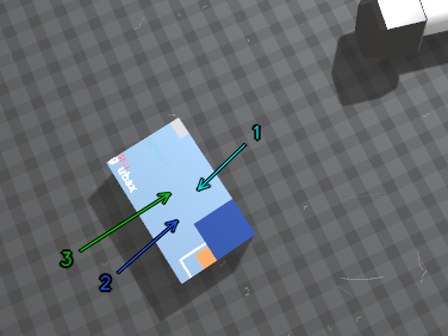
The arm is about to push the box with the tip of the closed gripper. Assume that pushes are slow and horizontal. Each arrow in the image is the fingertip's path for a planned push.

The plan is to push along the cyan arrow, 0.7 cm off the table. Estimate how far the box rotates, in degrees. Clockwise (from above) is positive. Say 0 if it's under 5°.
0
